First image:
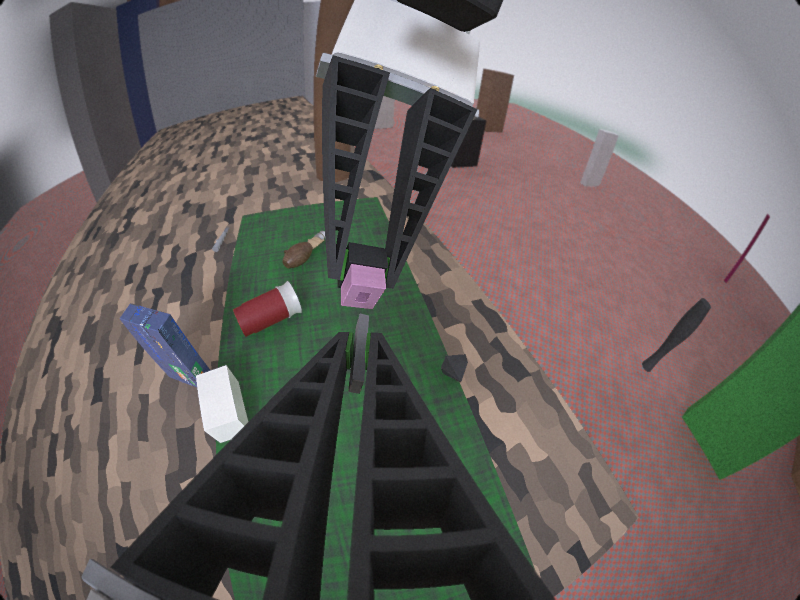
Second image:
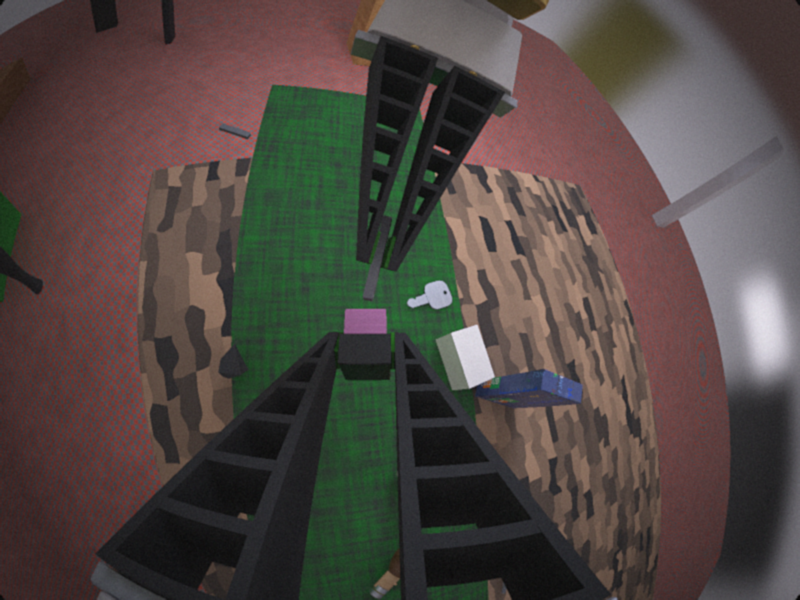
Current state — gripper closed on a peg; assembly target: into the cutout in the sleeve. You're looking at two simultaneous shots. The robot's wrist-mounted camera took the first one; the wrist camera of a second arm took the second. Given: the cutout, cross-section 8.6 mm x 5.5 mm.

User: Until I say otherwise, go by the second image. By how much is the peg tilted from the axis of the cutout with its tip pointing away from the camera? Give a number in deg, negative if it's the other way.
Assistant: 22.9
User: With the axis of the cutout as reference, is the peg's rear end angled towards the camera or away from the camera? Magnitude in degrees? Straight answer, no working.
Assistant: towards, 22.9°
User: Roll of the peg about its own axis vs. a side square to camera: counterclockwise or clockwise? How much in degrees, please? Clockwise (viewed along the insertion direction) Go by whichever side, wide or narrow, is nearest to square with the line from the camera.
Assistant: Can't tell exactly from this view: probably between 16.0° clockwise and 12.0° counterclockwise. I'd look again from closer, or from another side.
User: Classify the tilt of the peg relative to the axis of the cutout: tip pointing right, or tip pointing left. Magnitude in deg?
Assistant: left, 11.9°
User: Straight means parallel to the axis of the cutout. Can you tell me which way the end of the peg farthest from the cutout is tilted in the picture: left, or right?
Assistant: Right
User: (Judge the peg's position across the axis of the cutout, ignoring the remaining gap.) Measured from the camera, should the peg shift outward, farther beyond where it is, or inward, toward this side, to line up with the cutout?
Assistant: Inward
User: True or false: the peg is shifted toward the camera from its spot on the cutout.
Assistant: False
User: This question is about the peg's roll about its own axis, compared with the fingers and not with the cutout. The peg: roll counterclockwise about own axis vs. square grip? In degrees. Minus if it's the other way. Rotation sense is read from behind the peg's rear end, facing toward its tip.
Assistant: -15.5
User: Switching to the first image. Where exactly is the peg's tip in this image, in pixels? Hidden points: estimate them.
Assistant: [362, 320]
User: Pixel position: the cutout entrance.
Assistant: [362, 297]
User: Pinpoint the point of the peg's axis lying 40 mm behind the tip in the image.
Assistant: [356, 386]
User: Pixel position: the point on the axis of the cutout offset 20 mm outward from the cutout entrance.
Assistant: [365, 335]
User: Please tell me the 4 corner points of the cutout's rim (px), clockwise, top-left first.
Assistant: [360, 292], [371, 293], [365, 302], [354, 301]
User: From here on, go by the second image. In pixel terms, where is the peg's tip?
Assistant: [367, 299]
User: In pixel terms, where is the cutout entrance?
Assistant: [366, 319]
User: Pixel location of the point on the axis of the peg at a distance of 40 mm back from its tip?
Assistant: [387, 219]
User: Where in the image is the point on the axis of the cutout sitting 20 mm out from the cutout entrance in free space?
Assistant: [367, 281]
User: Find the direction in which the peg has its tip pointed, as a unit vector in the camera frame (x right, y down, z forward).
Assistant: [-0.21, 0.97, -0.15]
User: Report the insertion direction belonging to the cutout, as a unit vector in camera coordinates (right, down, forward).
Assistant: [0.03, 0.86, -0.50]
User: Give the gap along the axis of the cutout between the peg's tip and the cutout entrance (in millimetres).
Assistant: 11.2 mm
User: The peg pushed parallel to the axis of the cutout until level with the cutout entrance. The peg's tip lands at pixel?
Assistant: [367, 321]
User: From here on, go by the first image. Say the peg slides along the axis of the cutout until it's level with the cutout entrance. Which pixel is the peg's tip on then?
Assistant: [361, 299]
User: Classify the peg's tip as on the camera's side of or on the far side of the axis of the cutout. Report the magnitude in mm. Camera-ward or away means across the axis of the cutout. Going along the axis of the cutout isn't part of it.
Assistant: far side, 1.9 mm
